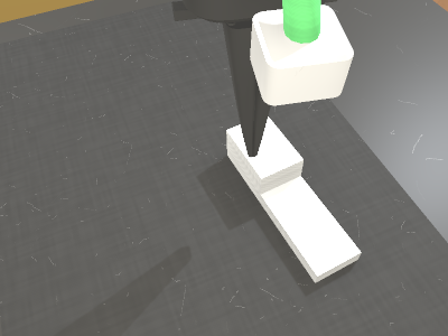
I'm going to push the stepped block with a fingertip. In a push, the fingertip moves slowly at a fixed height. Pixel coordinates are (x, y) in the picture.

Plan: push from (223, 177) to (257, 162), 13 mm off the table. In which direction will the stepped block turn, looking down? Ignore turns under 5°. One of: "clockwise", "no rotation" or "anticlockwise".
clockwise
